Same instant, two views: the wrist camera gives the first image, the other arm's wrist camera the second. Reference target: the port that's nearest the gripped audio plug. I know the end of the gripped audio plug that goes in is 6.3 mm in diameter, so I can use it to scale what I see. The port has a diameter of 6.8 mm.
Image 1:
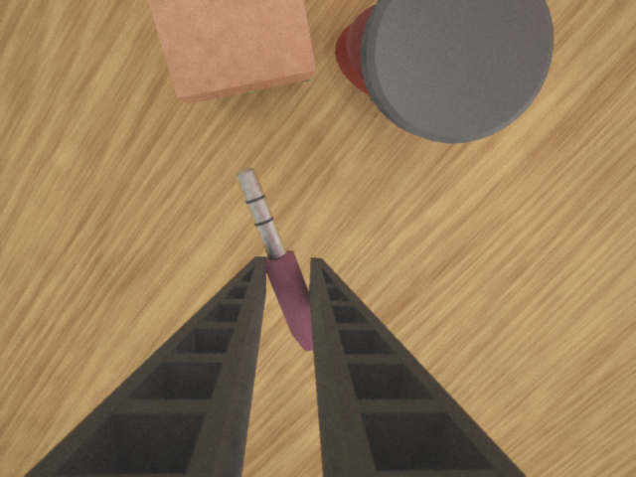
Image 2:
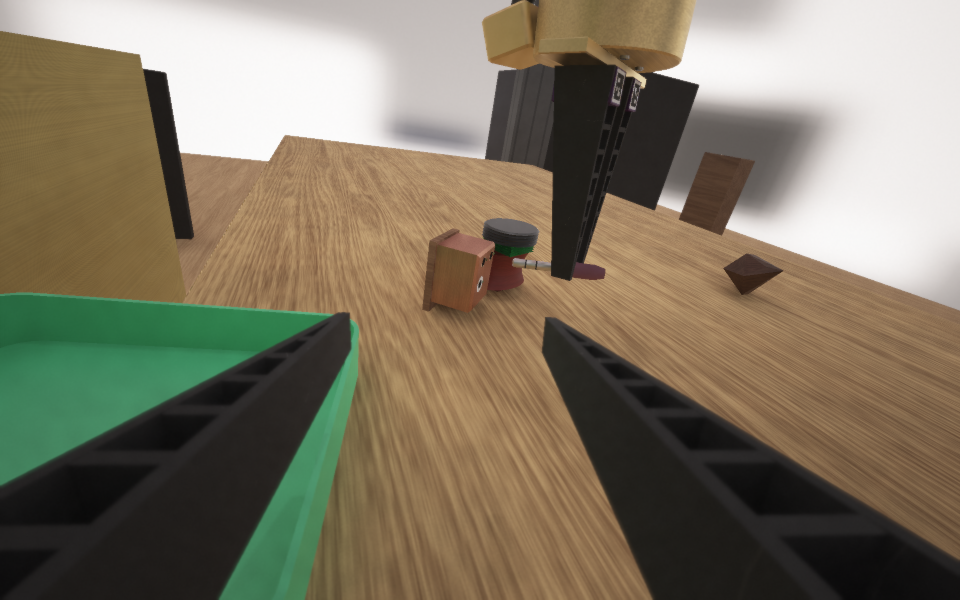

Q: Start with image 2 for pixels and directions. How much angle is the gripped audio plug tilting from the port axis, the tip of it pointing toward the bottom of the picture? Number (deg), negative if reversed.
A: 8.0
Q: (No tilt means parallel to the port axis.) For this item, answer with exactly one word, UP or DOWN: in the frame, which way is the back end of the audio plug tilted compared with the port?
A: UP
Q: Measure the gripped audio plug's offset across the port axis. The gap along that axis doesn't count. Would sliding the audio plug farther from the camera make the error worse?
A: No
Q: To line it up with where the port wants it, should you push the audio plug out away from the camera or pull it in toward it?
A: Push out
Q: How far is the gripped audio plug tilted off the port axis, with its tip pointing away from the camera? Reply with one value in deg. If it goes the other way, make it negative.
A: -5.6
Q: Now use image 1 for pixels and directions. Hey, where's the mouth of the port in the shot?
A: (228, 95)
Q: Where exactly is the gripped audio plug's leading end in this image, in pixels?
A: (243, 169)
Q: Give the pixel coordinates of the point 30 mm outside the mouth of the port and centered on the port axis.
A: (252, 191)
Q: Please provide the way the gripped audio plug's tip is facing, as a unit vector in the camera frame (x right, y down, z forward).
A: [-0.32, -0.91, -0.27]
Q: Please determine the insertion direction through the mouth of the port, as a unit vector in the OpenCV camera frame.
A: [-0.18, -0.91, -0.36]
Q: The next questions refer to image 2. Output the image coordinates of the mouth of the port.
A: (483, 262)
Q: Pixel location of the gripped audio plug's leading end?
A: (512, 262)
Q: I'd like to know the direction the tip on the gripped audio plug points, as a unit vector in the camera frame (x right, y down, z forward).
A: [-0.98, -0.14, 0.16]
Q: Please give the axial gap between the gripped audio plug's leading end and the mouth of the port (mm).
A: 21
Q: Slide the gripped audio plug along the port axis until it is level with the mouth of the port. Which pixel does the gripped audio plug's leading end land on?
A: (484, 254)
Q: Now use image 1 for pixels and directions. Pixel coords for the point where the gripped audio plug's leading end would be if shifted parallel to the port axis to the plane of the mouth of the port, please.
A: (225, 96)
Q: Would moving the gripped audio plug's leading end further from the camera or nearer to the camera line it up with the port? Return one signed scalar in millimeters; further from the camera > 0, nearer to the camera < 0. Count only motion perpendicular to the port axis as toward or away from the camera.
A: 6
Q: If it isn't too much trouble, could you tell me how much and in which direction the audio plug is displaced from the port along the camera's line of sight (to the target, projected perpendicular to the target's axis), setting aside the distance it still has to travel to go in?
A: 6 mm toward the camera
